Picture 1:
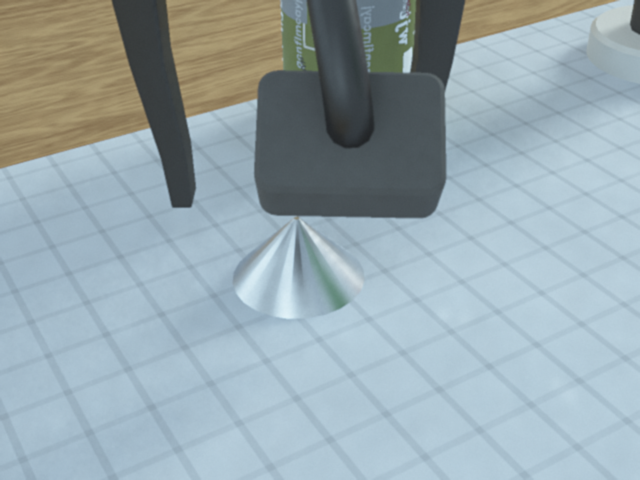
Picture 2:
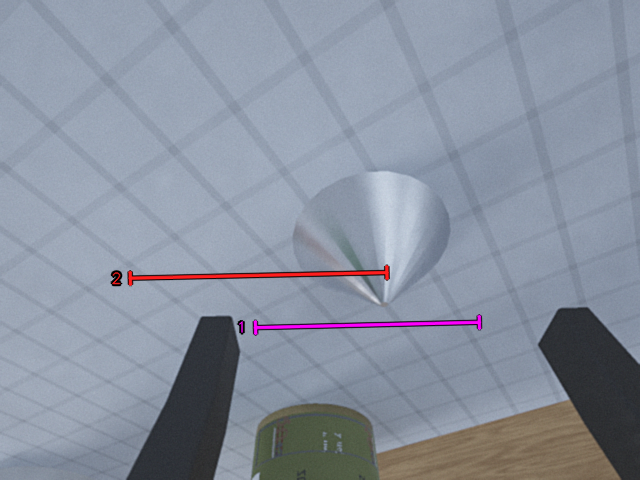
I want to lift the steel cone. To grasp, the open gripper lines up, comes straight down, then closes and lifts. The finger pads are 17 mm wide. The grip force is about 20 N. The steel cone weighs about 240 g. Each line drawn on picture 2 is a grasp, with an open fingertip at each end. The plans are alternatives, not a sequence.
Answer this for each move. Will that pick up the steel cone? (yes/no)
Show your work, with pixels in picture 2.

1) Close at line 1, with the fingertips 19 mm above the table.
Open fingertips: (255, 327) and (479, 322)
Way in: clear.
Between the pads: nothing. They close 5 mm to the side of it.
Answer: no

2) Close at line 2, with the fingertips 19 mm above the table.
Open fingertips: (130, 278) and (386, 272)
Way in: a finger hits the steel cone at (392, 300).
Answer: no
